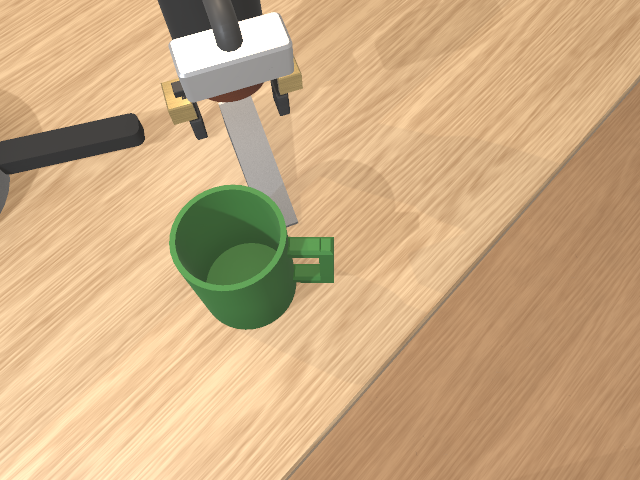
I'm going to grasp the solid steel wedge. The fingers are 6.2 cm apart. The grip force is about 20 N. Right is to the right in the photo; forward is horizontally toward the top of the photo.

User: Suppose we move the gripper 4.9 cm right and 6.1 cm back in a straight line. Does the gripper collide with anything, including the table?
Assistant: Yes.
